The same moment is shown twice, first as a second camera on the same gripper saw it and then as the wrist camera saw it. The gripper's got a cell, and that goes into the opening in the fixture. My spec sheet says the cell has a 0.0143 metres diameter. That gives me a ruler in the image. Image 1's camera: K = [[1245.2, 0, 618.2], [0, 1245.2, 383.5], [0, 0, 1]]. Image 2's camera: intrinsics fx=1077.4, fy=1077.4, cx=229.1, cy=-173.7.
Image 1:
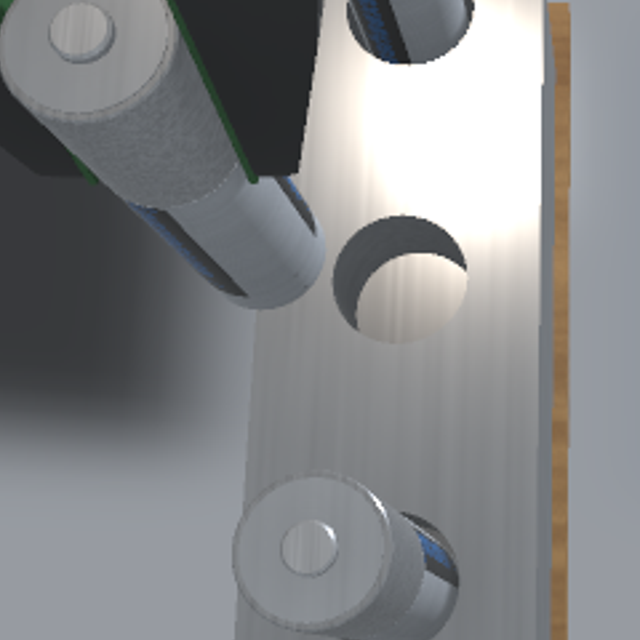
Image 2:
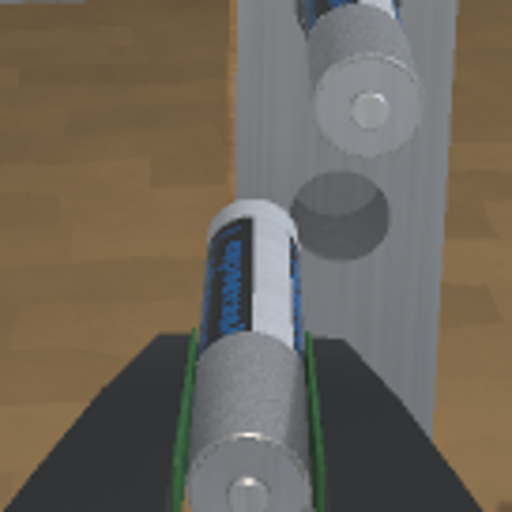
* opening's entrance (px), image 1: (399, 278)
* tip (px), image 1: (266, 252)
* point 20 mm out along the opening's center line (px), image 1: (366, 219)
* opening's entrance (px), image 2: (339, 216)
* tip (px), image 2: (253, 238)
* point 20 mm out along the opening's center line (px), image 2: (349, 291)
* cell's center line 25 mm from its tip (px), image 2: (251, 343)
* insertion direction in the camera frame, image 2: [0.03, -0.20, 0.98]
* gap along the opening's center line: 8.0 mm
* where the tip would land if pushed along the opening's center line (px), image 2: (253, 210)
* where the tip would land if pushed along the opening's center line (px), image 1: (284, 274)
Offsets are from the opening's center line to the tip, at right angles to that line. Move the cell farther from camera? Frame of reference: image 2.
Yes
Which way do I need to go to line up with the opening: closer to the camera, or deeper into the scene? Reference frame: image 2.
Deeper into the scene.
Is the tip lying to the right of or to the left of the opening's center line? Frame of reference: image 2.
left
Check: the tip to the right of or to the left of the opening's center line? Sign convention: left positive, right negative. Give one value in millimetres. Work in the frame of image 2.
14.2
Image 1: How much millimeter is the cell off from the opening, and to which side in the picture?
14.3 mm to the left
